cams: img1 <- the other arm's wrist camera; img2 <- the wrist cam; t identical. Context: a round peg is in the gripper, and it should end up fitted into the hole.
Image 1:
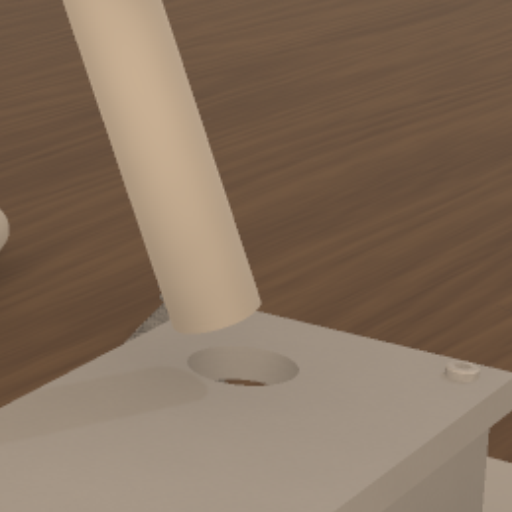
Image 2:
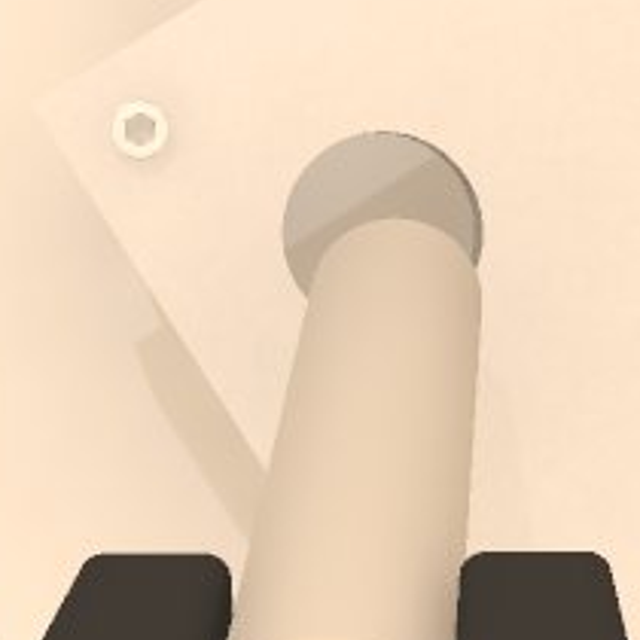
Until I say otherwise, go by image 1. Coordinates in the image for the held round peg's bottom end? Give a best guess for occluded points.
[216, 313]

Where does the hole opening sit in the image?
[242, 365]

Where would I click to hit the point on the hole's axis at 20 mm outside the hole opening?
[250, 222]

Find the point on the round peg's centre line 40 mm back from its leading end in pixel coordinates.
[123, 33]

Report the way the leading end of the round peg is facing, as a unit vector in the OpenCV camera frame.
[0.33, 0.93, 0.17]

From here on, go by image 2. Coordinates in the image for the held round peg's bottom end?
[396, 299]

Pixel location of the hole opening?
[383, 233]

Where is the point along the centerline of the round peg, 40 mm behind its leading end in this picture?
[358, 552]

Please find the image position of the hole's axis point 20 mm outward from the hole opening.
[412, 239]

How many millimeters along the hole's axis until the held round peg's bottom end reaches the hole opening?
8 mm

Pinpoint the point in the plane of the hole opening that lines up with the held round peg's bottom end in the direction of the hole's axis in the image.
[385, 294]

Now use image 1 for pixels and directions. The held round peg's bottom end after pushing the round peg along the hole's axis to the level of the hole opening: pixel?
[213, 369]

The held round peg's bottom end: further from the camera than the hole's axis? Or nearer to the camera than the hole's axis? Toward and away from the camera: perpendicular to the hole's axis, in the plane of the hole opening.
nearer

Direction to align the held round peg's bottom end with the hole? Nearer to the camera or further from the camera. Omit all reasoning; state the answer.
further

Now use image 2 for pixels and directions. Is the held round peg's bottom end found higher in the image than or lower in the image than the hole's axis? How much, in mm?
lower, 5 mm
